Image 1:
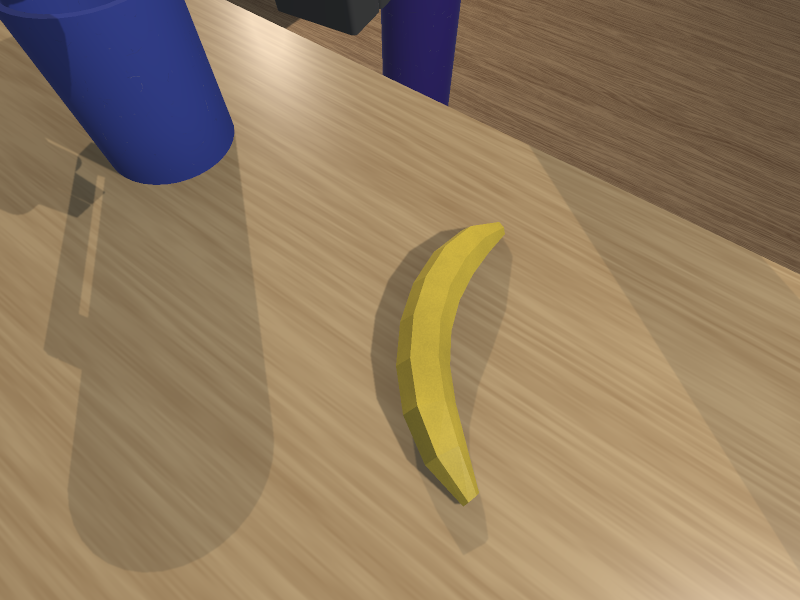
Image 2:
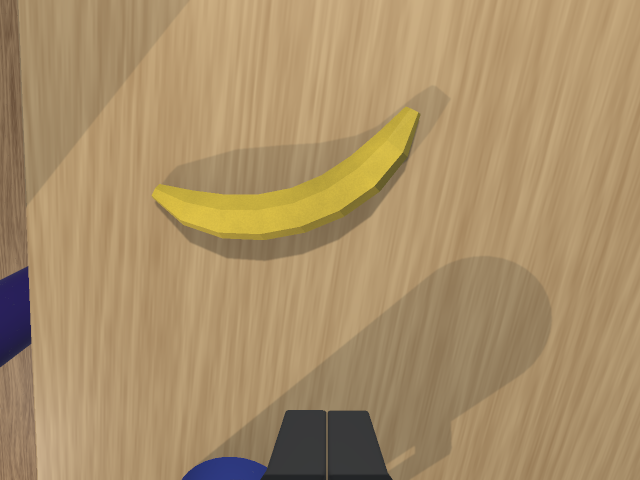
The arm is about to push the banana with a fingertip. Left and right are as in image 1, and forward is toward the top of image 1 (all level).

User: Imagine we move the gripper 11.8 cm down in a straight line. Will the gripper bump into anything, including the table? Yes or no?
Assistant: No
